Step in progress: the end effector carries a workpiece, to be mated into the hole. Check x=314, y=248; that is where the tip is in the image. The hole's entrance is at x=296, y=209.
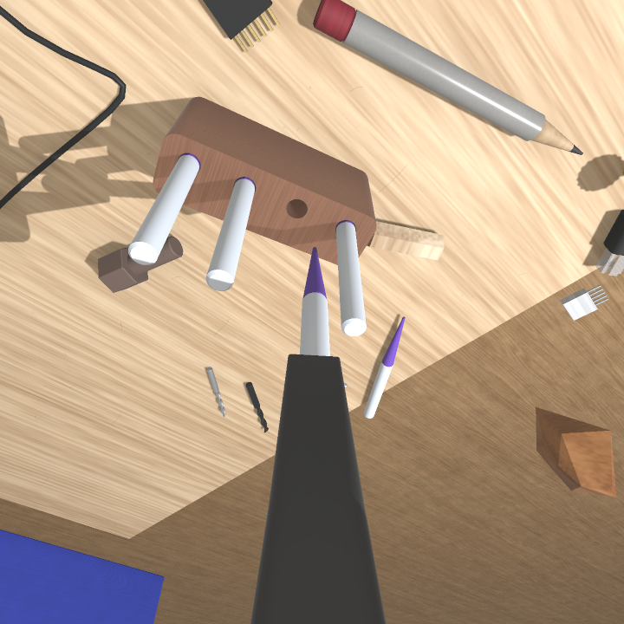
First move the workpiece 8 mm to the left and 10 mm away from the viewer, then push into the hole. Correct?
No. That move goes the wrong way. Tilt the workpiece's rear end 10° away from the viewer, pivoting on its tip. Move the workpiece 8 mm to the left and 10 mm toward the viewer. Then push it straight in.

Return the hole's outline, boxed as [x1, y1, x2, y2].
[286, 199, 307, 218]

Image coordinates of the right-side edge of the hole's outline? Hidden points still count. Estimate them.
x=307, y=209

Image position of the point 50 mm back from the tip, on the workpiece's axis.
x=314, y=310

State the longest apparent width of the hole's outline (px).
21 px

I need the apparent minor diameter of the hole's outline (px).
19 px

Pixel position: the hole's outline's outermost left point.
x=286, y=208

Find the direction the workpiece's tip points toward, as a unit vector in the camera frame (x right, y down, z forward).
[0.00, -0.53, 0.85]

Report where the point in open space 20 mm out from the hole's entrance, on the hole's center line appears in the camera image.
x=295, y=233

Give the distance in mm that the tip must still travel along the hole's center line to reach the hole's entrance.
15 mm

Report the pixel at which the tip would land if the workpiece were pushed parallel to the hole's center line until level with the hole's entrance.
x=314, y=229
